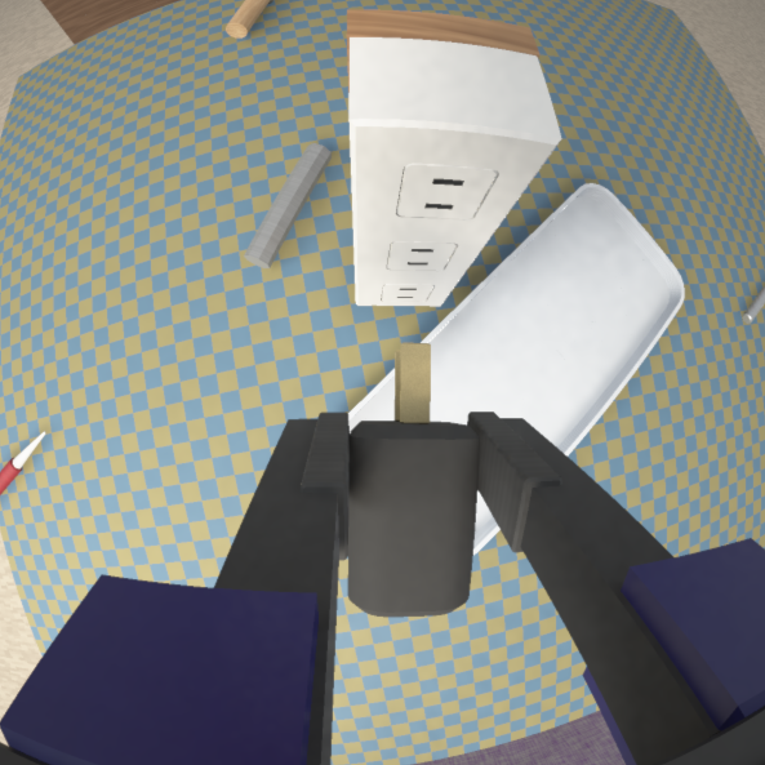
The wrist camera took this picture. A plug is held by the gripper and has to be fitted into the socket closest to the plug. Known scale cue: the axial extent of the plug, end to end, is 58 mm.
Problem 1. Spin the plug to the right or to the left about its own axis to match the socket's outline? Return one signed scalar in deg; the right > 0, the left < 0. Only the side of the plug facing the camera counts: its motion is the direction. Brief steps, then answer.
Across its leading end, its midline runs from (398, 346) to (425, 347)
Matched to the socket, that would run from (397, 346) to (425, 347)
So it's rolled about 1° to the right
So: -1
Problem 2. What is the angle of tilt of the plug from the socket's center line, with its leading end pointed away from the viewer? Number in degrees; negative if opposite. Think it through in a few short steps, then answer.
If it were straight, the plug would be seen about 80° from end-on
It's seen about 82° from end-on
Its back end leans 82 - 80 = 2° away from the viewer, so its leading end points toward the viewer
So: -2
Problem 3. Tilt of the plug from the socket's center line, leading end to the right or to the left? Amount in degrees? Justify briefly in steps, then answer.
Leading end at (411, 347)
50 mm back along its center line: (406, 560)
If it were straight, that would be at (411, 562)
The difference has a component of 5.4 px to the left
At about 4.22 px/mm, that's 5.4 / 4.22 = 1.3 mm
Its back end leans asin(1.3 / 50) = 1° that way, so its leading end points to the right
So: right, 1°
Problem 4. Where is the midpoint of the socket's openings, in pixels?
(443, 194)
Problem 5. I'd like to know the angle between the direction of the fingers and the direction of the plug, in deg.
74°
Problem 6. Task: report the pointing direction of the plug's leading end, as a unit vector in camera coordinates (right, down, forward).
[0.02, -1.00, -0.03]
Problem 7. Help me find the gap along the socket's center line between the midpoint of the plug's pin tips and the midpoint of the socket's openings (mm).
39.5 mm
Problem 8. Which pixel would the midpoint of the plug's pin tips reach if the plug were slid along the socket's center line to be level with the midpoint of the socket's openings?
(406, 194)
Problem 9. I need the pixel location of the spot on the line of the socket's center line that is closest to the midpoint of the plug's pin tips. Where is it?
(452, 347)
